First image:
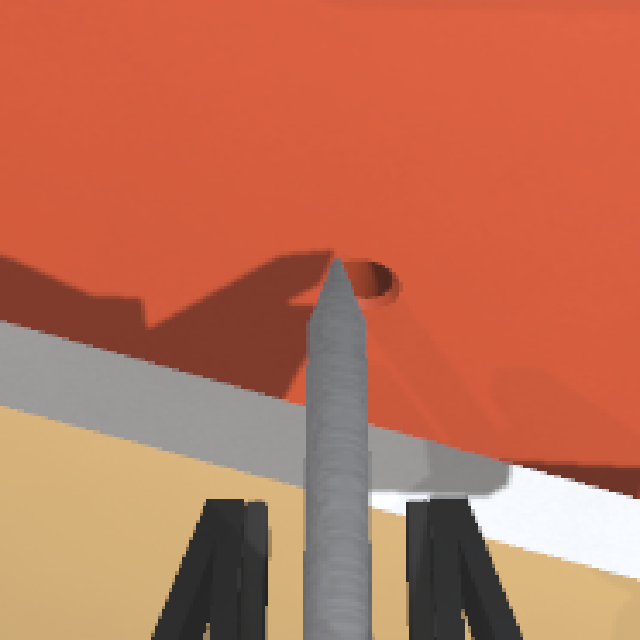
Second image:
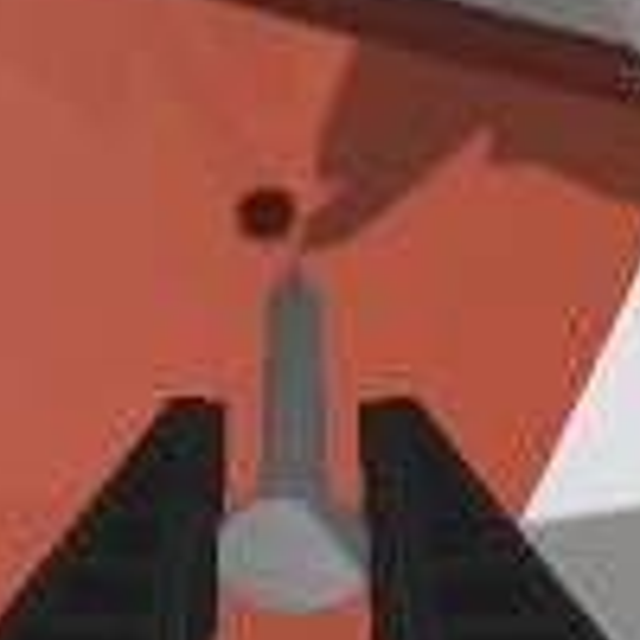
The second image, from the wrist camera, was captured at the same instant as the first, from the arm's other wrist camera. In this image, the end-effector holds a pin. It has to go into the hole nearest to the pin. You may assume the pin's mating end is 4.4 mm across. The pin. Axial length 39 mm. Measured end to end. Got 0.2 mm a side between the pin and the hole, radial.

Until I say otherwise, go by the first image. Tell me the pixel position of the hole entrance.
(363, 285)

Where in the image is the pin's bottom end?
(337, 261)

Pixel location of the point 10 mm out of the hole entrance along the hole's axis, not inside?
(351, 386)

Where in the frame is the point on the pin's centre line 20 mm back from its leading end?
(337, 481)

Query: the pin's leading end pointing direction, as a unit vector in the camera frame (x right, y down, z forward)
[0.00, -0.65, 0.76]

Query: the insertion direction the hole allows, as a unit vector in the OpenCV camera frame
[0.10, -0.65, 0.75]

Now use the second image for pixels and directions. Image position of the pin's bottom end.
(293, 263)

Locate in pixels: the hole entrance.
(269, 215)

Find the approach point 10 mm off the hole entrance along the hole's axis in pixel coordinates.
(280, 272)

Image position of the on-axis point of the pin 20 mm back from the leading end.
(293, 393)

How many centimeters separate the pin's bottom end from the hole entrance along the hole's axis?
0.13 cm

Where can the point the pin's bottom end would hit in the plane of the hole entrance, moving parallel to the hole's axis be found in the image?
(292, 256)

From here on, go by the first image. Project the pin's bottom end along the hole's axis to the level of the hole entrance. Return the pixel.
(338, 248)

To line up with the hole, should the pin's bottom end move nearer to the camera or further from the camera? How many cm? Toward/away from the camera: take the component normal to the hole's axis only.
Further, 0.39 cm

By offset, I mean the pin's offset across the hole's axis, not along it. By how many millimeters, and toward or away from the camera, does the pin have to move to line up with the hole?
3.9 mm away from the camera.

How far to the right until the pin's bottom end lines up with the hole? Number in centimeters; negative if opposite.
0.22

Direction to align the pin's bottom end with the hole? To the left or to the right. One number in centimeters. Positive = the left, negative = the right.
-0.22

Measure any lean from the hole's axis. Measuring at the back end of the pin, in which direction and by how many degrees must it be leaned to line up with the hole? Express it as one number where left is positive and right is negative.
+6°

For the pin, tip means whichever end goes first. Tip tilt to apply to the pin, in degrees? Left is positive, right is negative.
-6°
